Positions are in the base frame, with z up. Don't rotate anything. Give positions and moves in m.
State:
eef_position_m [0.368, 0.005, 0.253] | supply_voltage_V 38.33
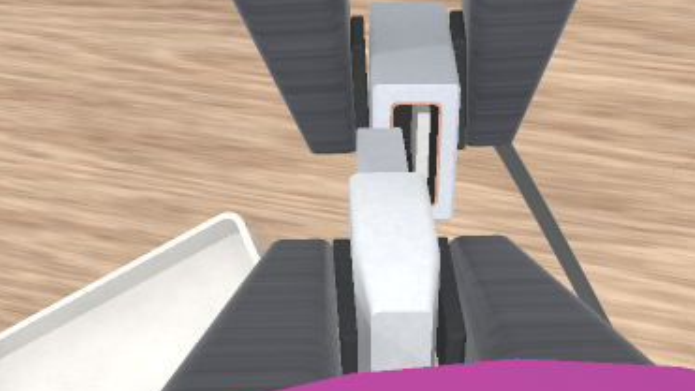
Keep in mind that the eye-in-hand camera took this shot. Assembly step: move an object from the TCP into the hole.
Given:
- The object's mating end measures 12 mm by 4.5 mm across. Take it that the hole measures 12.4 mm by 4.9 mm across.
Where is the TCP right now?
[0.368, 0.005, 0.253]

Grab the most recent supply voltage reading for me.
38.33 V

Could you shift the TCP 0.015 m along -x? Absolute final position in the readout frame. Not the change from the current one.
[0.353, 0.005, 0.253]
